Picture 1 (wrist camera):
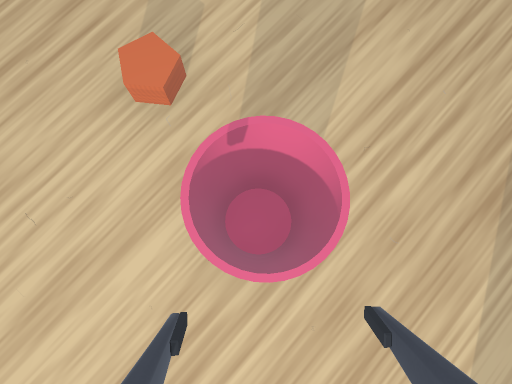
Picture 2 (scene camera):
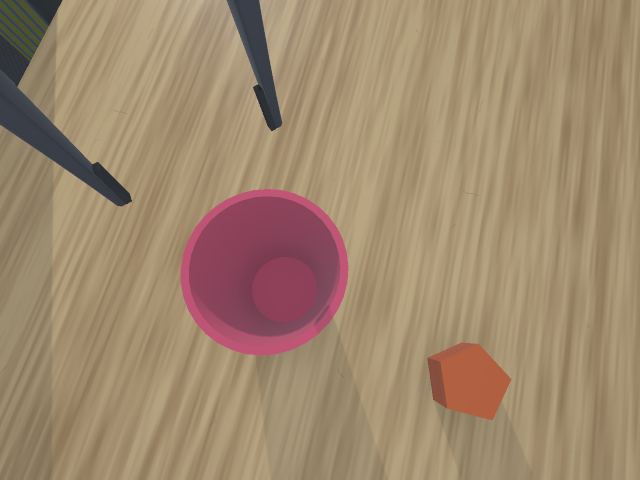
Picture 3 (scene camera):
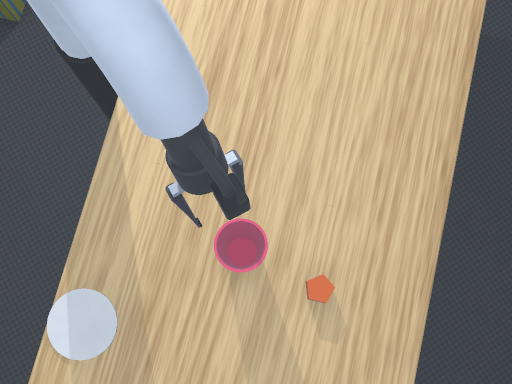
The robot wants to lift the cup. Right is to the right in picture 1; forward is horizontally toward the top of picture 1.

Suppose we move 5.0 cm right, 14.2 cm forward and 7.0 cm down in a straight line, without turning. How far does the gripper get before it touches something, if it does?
About 8.8 cm
